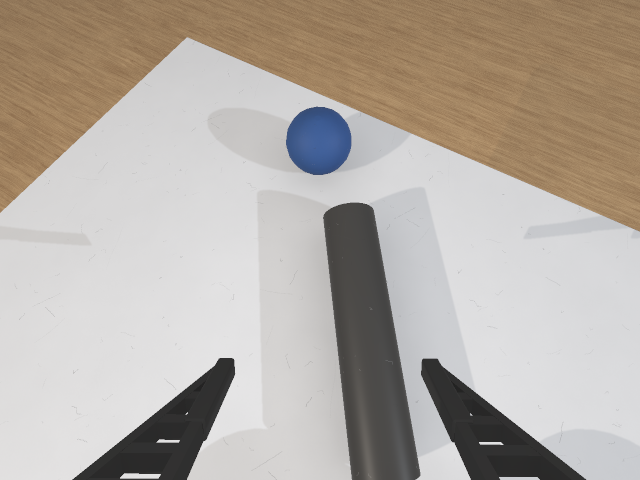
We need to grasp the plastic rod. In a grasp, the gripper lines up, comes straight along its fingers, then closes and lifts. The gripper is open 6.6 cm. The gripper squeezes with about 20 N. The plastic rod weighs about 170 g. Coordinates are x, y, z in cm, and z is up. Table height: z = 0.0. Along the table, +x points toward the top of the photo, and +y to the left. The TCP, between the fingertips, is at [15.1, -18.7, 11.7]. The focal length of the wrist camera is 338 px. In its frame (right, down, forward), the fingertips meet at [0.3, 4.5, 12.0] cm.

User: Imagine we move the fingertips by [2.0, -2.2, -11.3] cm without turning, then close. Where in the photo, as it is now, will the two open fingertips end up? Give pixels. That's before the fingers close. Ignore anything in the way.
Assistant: [310, 342] and [407, 342]

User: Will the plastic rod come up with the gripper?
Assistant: Yes.

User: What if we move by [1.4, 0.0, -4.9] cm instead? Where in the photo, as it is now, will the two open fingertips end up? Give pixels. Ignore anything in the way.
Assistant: [262, 341] and [392, 341]

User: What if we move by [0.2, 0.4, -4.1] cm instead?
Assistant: [249, 366] and [390, 366]

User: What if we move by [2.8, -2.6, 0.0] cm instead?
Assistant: [308, 289] and [480, 288]

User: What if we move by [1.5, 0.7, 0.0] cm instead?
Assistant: [220, 324] and [397, 324]
